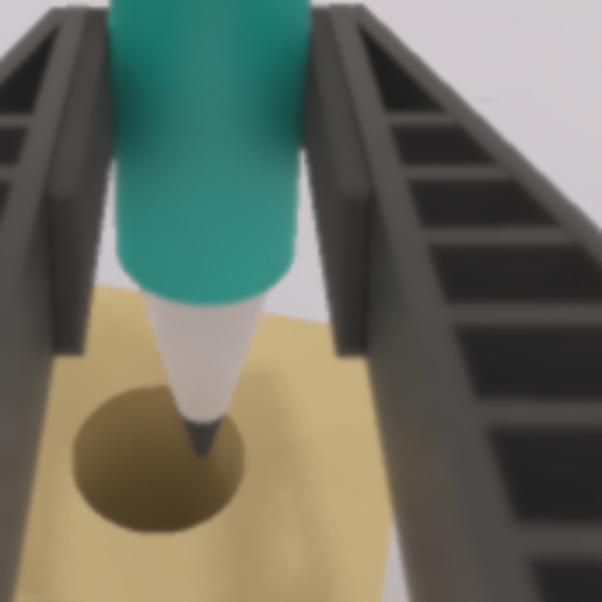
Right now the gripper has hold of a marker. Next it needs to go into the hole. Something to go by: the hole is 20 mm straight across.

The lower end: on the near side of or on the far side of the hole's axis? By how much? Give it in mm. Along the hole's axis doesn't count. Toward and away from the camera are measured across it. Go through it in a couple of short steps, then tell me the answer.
Lower end at (201,451), hole at (158,456)
Gap along the axis ≈ 1.9 mm
Pushed straight in, it lands at (201,460)
Its miss has a component of 4.3 px to the near side
Scale that way ≈ 7.47 px/mm
Offset = 4.3 / 7.47 = 0.6 mm
So: 0.6 mm to the near side

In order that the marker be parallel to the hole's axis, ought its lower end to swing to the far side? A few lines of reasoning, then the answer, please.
Lower end at (201,451)
50 mm back along its center line: (208,85)
If it were straight, that would be at (202,129)
The difference has a component of 47.7 px to the far side
At about 7.29 px/mm, that's 47.7 / 7.29 = 6.5 mm
Its top leans asin(6.5 / 50) = 7° that way, so its lower end points to the near side
So: yes

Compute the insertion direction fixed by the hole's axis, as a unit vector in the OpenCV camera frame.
[0.02, 0.75, 0.66]

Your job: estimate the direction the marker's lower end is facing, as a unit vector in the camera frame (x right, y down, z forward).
[0.01, 0.83, 0.56]
